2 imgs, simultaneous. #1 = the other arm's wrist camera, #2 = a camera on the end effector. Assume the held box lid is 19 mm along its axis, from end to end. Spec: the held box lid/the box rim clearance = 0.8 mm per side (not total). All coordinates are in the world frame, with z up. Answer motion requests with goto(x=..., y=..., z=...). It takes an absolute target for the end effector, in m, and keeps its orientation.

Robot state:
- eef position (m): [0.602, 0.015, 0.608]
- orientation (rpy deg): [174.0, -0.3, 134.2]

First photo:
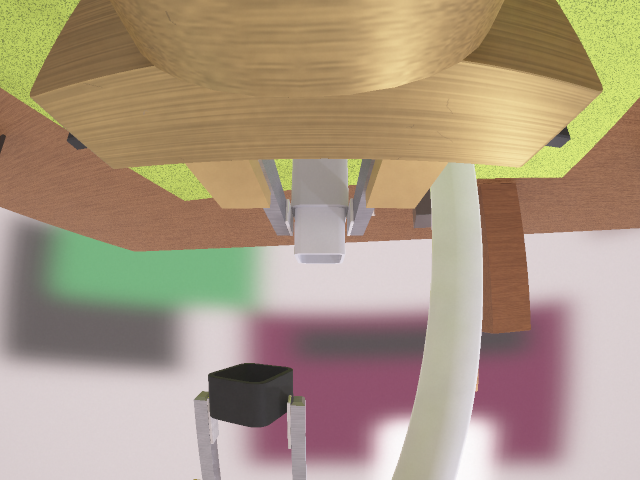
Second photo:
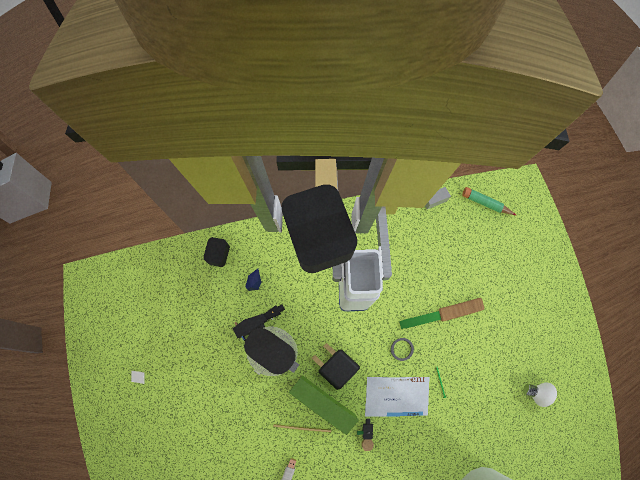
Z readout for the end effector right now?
0.608
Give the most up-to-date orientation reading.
[174.0, -0.3, 134.2]
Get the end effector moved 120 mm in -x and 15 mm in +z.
goto(x=0.482, y=0.015, z=0.623)
